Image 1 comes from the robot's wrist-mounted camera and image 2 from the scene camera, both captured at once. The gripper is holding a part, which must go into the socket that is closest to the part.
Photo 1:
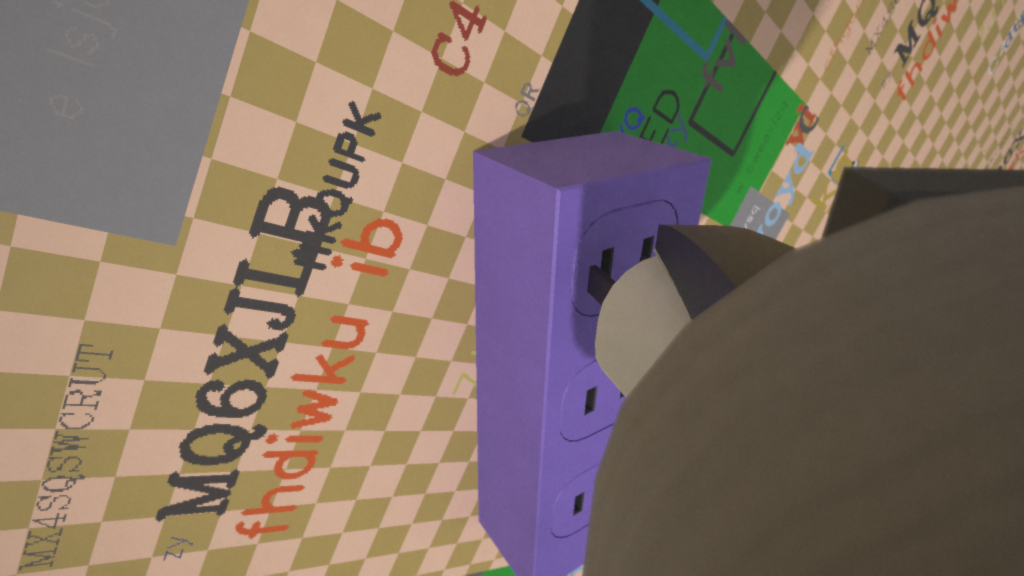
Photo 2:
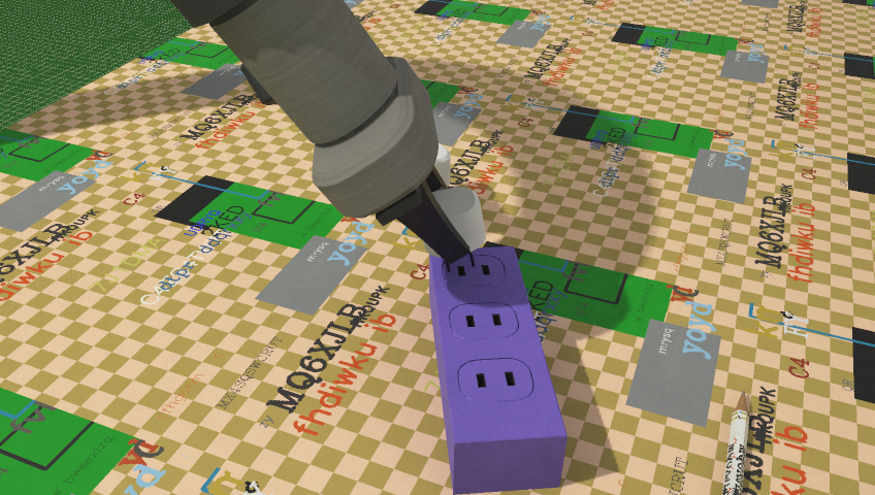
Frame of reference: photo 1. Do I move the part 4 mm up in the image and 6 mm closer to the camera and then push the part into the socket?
No. That move goes the wrong way. Swing the part's rear end 7° up in the image and 9° farther from the camera, pivoting on its tip. Shift the part 4 mm up in the image and 6 mm farther from the camera. Then slide it straight in.
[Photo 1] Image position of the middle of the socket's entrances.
(627, 259)
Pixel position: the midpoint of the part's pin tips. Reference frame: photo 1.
(615, 272)
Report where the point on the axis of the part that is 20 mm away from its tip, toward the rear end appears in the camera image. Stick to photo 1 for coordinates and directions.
(671, 319)
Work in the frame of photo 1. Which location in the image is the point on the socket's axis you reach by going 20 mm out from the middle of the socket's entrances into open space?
(696, 295)
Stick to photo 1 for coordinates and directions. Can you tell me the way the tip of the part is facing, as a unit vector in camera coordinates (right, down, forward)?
[-0.38, -0.47, 0.80]
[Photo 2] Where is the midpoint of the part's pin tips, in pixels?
(460, 266)
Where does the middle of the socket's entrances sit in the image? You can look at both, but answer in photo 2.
(473, 270)
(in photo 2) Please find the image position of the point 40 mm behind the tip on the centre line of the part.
(446, 203)
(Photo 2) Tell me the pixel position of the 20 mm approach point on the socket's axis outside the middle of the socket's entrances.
(474, 238)
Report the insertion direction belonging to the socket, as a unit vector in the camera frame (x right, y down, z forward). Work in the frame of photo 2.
[0.00, 0.81, 0.59]
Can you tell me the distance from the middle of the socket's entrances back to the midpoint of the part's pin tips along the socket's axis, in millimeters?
4 mm
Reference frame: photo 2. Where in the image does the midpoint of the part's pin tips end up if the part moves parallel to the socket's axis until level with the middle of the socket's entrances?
(460, 271)
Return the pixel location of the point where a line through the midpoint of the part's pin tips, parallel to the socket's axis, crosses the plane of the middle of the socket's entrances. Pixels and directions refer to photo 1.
(605, 266)
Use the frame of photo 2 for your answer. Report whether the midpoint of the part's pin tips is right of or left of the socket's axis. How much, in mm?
Left, 7 mm
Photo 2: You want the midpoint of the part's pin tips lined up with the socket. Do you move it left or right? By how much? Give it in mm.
Right, 7 mm
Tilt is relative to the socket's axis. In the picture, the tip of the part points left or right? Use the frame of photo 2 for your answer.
right
